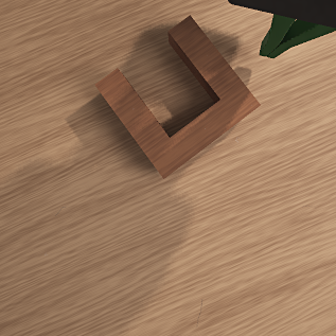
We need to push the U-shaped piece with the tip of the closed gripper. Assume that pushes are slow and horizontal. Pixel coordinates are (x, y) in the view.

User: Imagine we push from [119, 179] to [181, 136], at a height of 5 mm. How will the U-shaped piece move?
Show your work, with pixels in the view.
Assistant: In the view, it goes mostly right.
The center of mass is at [182, 104].
The push's line passes below the center of mass.
Pushing right, below the center of mass, turns it counterclockwise.
Answer: It slides, and turns counterclockwise by about 15° (seen from above).
